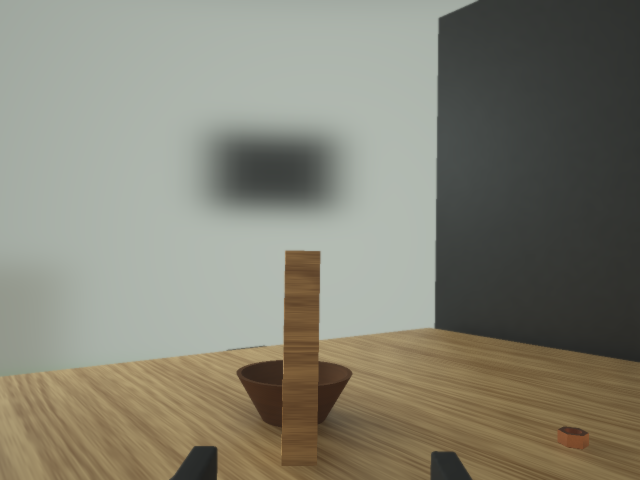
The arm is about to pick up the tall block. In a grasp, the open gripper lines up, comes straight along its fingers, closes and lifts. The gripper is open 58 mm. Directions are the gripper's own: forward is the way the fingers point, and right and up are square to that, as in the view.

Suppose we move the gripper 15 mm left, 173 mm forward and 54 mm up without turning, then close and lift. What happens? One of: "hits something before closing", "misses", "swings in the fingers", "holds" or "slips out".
holds

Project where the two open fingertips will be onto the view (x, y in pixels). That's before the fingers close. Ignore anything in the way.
[255, 262] and [350, 264]

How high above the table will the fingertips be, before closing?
115 mm

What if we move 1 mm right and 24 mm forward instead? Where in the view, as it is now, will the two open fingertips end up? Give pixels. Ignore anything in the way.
[236, 442] and [418, 446]
